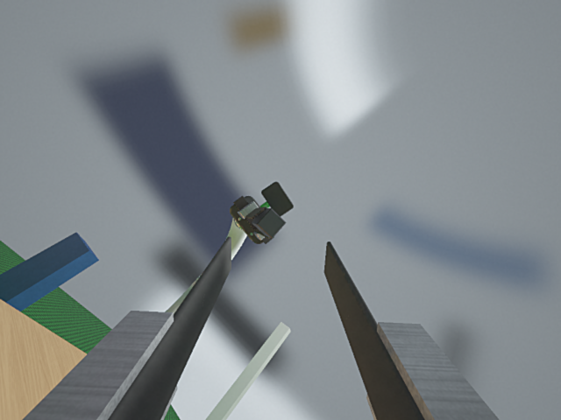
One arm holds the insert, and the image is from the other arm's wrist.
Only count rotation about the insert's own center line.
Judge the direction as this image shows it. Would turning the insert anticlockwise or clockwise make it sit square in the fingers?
Clockwise
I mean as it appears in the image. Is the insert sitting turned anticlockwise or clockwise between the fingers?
Anticlockwise
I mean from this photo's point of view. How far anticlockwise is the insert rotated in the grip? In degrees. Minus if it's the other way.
+9.9
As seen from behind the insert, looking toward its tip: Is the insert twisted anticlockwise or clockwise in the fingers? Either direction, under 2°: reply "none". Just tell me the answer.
Clockwise
